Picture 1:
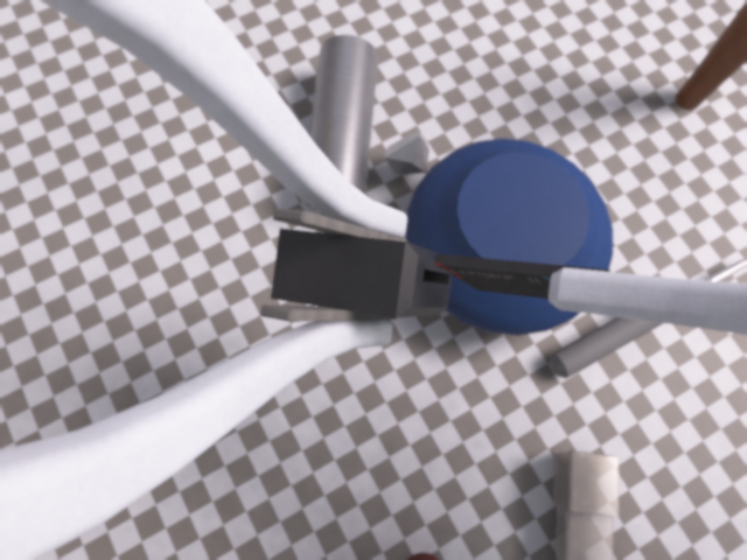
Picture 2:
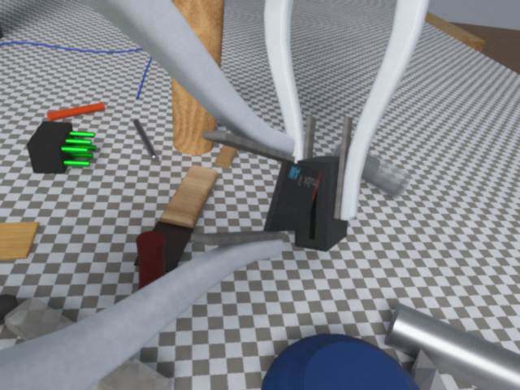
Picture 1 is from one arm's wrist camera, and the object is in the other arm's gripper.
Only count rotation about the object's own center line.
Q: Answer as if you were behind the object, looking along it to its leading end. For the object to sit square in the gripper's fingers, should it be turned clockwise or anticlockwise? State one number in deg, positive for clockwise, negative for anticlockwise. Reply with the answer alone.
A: -9
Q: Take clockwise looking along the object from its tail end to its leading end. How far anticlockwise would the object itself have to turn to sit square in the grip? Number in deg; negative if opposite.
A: +9
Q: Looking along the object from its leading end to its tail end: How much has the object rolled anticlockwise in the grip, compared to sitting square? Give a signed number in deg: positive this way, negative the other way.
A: +9
